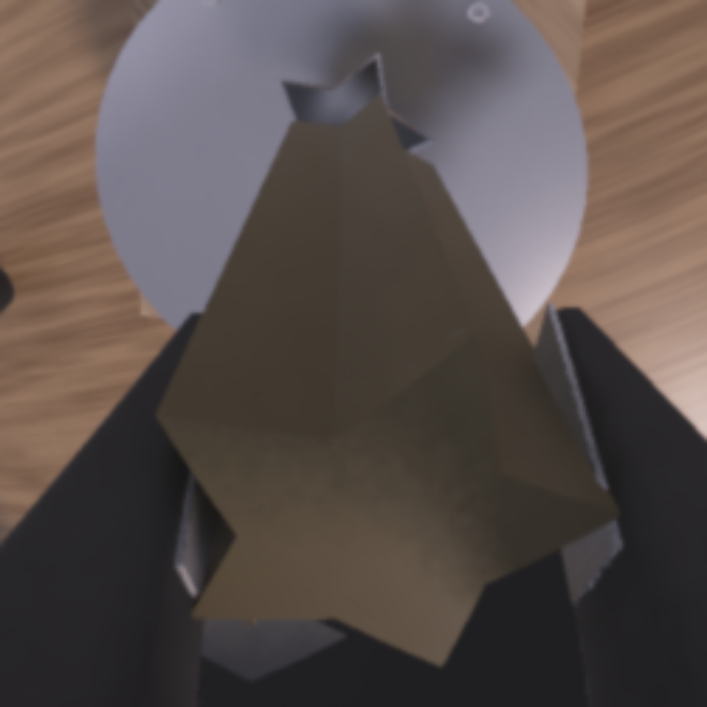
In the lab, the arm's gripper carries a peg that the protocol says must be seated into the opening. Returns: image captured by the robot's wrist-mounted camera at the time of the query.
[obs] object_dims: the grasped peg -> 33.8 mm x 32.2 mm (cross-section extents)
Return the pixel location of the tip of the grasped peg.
[355, 165]
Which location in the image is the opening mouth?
[345, 135]
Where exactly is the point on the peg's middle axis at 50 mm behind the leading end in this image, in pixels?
[360, 237]
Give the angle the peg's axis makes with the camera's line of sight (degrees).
13 deg
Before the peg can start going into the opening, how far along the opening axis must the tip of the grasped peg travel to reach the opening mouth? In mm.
Hard to tell at this size: about 18 to 37 mm. A closer look would settle it.
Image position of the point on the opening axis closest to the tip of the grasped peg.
[334, 167]
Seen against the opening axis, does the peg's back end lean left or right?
Right
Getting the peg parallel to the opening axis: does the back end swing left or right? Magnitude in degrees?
Left, 4 deg
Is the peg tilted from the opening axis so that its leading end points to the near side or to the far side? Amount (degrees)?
Far side, 7 deg
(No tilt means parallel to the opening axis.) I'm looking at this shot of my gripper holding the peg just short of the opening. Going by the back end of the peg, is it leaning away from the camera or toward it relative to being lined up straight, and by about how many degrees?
Toward the camera, 7°
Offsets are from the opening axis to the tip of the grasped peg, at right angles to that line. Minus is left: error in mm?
4.6 mm
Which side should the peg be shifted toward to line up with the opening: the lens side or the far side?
the far side
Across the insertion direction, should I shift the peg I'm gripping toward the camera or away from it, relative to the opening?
I should shift it away from the camera.
